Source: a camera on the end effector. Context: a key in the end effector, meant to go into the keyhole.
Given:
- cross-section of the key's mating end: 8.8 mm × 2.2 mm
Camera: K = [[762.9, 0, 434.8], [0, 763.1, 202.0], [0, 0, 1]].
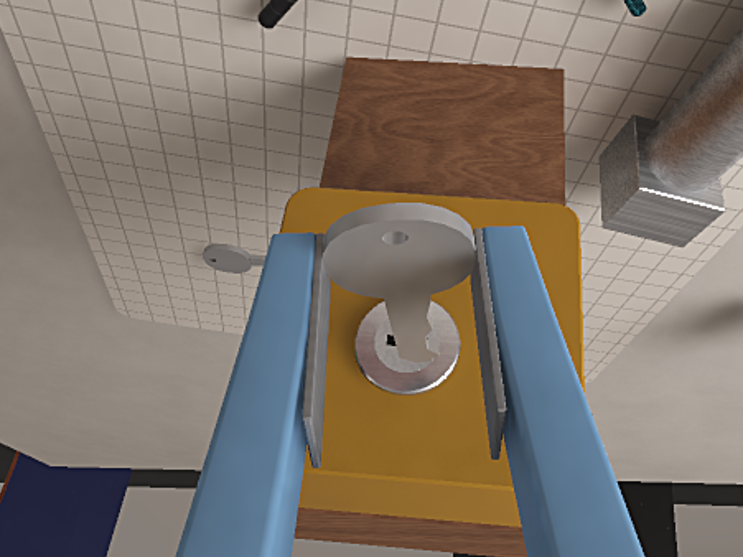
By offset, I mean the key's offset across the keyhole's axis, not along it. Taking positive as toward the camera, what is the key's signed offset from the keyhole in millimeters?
+7 mm
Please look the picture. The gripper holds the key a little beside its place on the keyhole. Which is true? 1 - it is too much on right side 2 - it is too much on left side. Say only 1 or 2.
1
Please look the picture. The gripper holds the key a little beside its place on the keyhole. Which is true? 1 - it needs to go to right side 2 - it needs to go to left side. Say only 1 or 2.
2
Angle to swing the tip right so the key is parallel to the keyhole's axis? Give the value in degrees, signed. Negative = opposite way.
-3
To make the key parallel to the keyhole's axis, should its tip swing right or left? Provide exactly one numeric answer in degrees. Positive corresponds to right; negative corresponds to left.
-3
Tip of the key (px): (421, 357)
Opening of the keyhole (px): (407, 341)
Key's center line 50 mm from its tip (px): (394, 229)
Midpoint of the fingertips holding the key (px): (400, 257)
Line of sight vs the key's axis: 24°
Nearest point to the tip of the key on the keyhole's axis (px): (405, 327)
